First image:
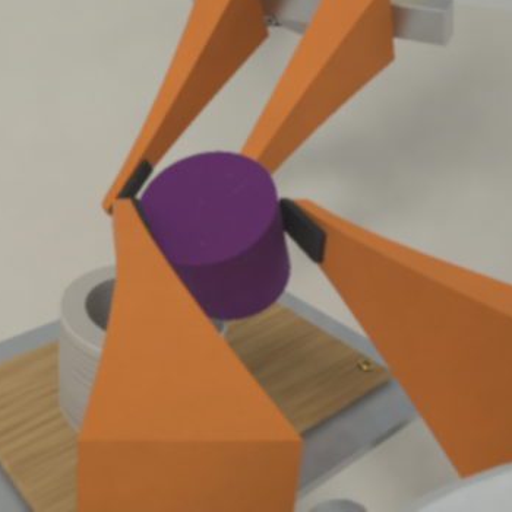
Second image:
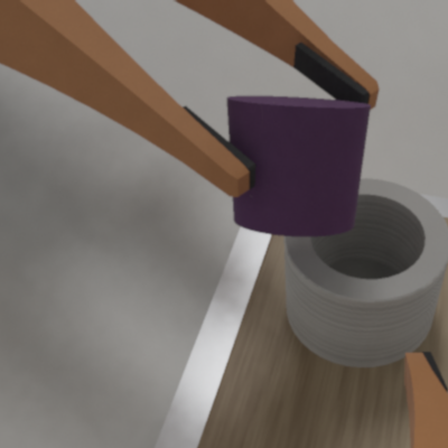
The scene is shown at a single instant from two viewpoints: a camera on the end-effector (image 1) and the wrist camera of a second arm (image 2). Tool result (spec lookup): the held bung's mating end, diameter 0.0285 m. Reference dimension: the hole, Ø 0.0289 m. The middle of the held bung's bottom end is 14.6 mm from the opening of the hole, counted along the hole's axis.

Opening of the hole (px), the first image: [141, 306]
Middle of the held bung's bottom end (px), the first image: [231, 269]
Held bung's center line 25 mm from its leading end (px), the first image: [204, 206]
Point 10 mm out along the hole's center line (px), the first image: [143, 272]
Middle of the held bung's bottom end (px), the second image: [294, 221]
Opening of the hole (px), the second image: [367, 234]
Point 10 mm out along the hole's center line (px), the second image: [370, 205]
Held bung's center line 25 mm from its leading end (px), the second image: [299, 104]
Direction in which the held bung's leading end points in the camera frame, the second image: [-0.05, 0.93, 0.36]
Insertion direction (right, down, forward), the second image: [-0.03, 0.59, 0.81]
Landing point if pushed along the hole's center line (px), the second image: [295, 264]
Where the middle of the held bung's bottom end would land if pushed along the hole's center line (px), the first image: [224, 320]
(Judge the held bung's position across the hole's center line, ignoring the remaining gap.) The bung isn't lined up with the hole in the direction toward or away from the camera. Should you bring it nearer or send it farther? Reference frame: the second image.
Farther
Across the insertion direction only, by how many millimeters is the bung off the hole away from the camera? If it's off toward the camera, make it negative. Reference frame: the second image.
-10.8 mm
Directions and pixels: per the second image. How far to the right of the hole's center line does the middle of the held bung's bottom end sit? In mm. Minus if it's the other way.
-17.4
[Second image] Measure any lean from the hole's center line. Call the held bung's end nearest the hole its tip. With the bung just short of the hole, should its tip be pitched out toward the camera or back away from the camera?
Back away from the camera
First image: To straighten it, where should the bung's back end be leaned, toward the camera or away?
It should be leaned away from the camera.
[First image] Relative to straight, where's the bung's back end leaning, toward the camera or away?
It's leaning toward the camera.
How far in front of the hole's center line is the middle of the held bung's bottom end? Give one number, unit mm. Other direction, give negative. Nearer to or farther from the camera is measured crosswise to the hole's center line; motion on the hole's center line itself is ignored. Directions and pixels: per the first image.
1.0
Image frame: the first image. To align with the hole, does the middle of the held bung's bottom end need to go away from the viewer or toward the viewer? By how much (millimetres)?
Away, 1.0 mm
